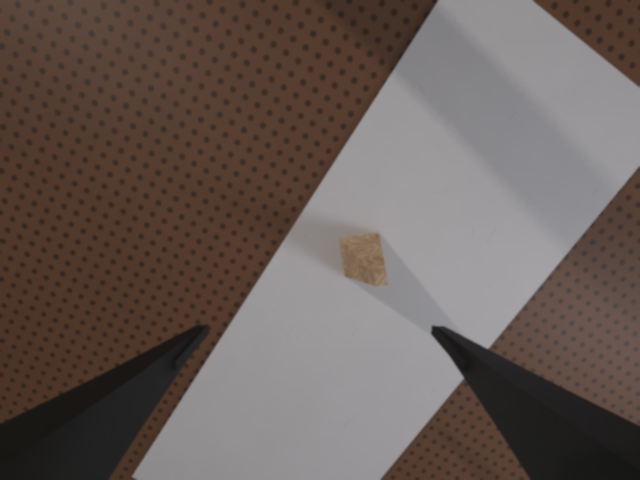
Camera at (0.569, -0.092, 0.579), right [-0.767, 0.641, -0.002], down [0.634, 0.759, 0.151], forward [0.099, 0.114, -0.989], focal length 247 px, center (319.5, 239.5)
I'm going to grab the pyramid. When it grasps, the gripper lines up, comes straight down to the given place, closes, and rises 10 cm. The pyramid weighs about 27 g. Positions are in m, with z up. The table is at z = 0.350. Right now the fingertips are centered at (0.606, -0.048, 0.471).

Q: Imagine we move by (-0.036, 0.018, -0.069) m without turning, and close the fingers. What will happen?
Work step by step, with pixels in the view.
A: Open fingertips: (303, 269) and (442, 269)
Their height above the table: 0.052 m
Way in: clear.
The fingers overlap it by 0.025 m from their tips.
Width at the pads: 0.017 m
Once gripped, the pads press on it about 15° from head-on.
Weight: about 27 g
Center of mass: (365, 260), 0.000 m horizontally from the middle of where it's gripped
The pads can hold that.
Answer: It's held firmly, and lifts cleanly.

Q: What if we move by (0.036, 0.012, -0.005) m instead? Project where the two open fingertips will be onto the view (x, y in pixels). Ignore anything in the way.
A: (179, 382) and (382, 382)

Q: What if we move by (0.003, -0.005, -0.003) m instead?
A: (200, 321) and (416, 321)

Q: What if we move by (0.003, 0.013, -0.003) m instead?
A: (226, 348) and (438, 348)

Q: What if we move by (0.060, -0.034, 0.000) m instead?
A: (69, 353) and (286, 353)

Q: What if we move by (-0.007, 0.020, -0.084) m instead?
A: (278, 288) and (406, 288)

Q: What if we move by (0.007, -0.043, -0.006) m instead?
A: (142, 265) and (360, 266)

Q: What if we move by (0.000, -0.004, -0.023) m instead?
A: (223, 302) and (408, 303)

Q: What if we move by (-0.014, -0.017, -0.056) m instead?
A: (243, 256) and (395, 256)
